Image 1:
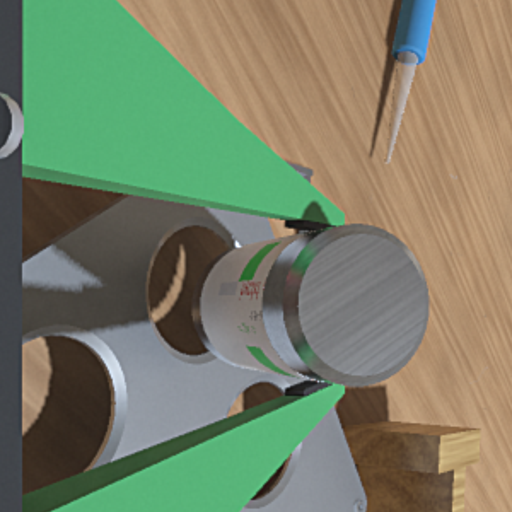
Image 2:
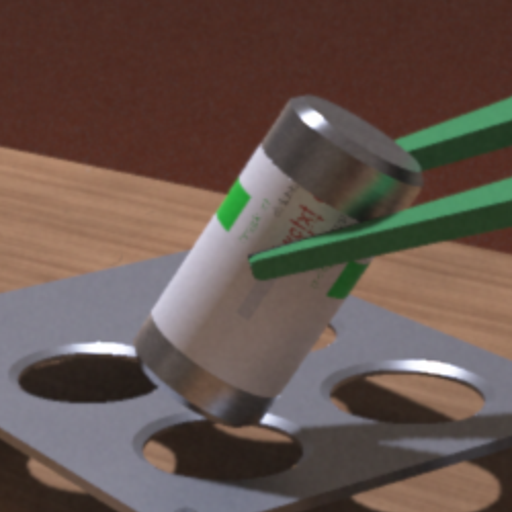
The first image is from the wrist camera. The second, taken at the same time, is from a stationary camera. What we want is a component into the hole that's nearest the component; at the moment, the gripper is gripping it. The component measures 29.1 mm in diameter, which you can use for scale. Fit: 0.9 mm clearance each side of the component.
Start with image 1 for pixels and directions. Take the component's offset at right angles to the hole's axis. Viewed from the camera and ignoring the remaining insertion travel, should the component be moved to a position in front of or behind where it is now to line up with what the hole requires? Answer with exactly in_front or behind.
in_front
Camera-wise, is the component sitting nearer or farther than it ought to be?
farther
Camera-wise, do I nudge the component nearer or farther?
nearer
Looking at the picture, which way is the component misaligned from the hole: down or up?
Down
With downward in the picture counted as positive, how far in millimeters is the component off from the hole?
+3.6 mm
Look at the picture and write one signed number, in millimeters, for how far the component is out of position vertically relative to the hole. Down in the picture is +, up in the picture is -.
+3.6 mm
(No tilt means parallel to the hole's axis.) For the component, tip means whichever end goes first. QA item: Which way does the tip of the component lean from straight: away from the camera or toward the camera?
The tip leans 32.2° away from the camera.
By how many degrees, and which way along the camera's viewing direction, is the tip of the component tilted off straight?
32.2° away from the camera
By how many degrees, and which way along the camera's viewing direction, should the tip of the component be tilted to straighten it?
32.2° toward the camera
